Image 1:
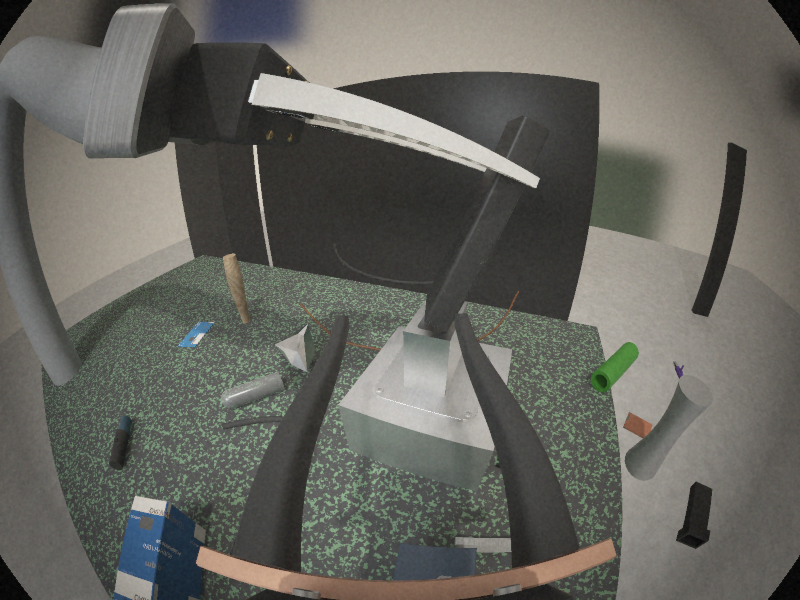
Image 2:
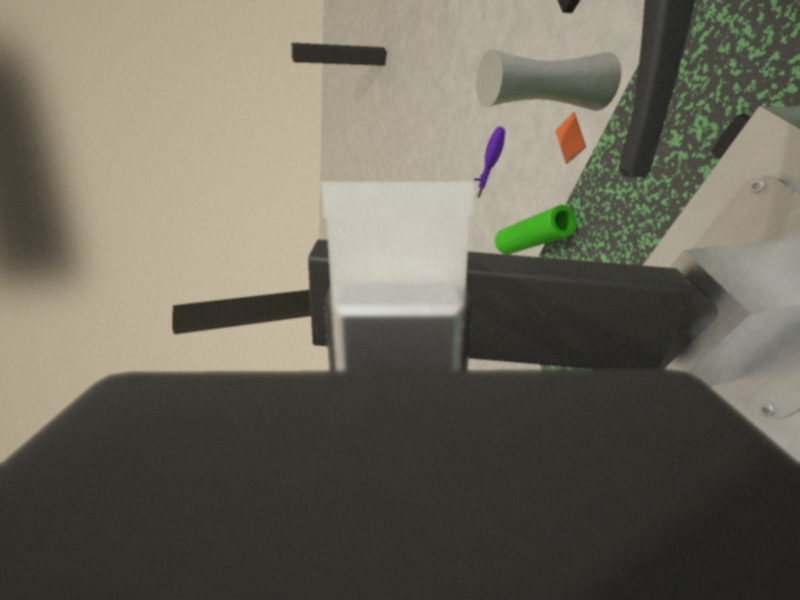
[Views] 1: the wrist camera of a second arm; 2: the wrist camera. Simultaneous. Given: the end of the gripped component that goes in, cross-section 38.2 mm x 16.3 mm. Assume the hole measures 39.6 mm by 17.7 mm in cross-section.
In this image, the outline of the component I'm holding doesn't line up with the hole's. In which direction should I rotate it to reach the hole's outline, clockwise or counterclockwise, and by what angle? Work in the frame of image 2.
Clockwise, 15.6°.
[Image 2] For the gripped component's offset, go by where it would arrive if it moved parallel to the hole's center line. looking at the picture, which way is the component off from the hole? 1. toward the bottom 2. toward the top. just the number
2
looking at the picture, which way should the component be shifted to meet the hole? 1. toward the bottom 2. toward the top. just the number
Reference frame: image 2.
1
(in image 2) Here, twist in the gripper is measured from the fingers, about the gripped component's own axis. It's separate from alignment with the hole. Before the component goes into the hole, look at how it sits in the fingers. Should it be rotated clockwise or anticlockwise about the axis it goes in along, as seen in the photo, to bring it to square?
It should be rotated anticlockwise.
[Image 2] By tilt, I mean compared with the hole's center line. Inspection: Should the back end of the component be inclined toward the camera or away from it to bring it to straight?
The back end should be inclined 16.1° toward the camera.
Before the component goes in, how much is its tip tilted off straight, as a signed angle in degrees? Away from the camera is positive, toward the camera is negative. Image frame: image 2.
-16.1°
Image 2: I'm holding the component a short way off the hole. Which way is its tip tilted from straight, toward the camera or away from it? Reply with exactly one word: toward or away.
toward
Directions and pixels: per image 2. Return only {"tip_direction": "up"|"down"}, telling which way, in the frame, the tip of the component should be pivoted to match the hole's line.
{"tip_direction": "up"}
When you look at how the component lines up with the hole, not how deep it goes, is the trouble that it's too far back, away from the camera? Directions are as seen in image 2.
No
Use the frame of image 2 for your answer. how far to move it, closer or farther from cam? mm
farther, 4.3 mm
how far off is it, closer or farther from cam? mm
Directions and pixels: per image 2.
closer, 4.3 mm
